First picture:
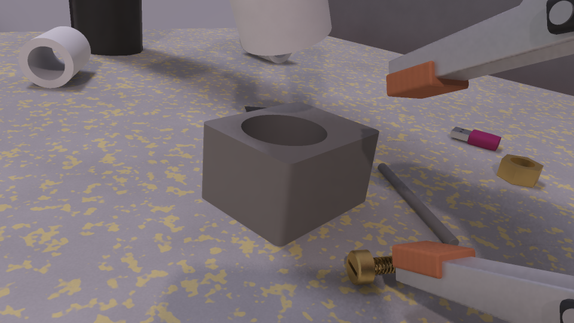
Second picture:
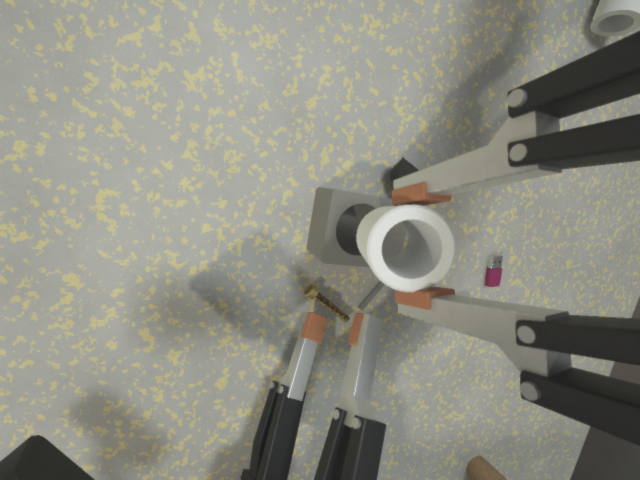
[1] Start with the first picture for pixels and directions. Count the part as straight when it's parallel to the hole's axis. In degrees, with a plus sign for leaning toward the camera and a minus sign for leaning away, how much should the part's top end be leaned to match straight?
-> -14°

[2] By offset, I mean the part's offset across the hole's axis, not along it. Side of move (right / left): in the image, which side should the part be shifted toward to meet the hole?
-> Right

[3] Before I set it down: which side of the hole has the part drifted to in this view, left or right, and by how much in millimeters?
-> Left, 3.2 millimeters

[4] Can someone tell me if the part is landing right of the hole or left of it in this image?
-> It's landing left of it.

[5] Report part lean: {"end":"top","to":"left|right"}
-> {"end":"top","to":"left"}
